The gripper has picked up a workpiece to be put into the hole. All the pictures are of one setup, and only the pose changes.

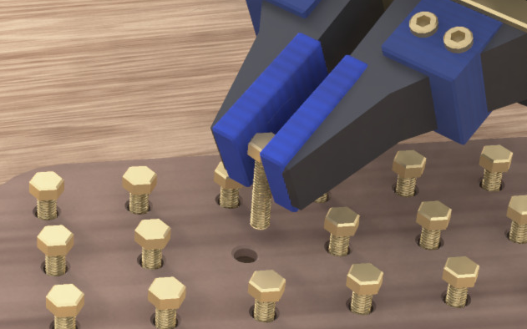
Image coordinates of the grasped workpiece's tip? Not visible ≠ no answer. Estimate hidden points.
[259, 224]

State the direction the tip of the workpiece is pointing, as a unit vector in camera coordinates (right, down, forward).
[-0.04, 0.82, 0.57]

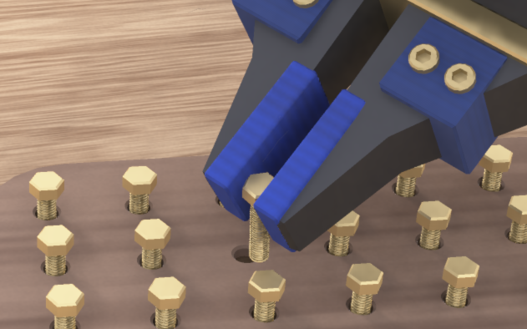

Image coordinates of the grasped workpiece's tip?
[259, 255]

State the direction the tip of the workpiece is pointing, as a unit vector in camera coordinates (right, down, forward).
[0.01, 0.70, 0.72]

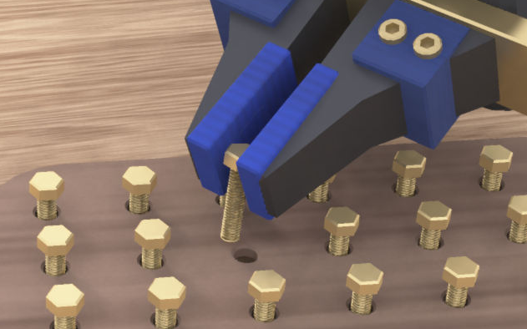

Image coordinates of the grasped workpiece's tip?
[229, 237]

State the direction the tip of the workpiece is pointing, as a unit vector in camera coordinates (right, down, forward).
[-0.11, 0.87, 0.49]

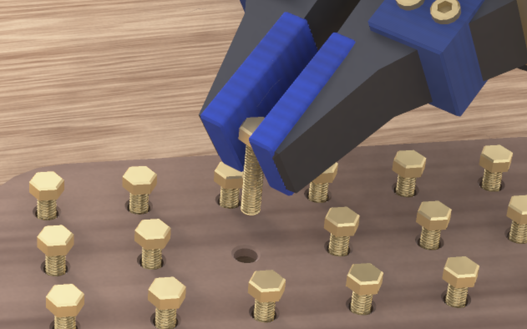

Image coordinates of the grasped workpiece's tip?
[250, 209]

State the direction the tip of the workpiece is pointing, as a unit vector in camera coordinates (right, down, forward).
[-0.05, 0.81, 0.58]

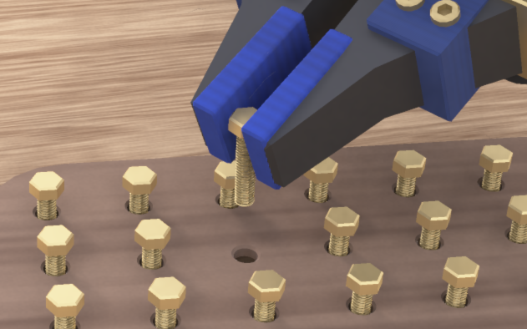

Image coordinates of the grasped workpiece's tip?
[244, 201]

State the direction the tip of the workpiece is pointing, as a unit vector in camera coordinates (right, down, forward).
[-0.01, 0.81, 0.58]

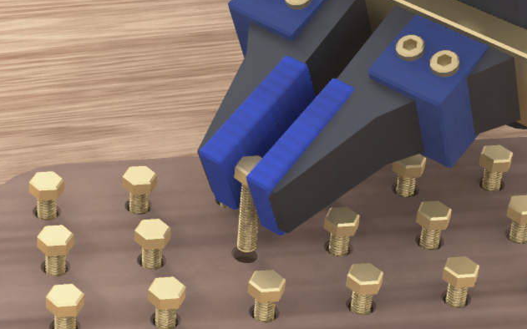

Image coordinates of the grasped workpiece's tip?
[246, 246]

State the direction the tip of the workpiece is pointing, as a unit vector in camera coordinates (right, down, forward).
[-0.04, 0.82, 0.57]
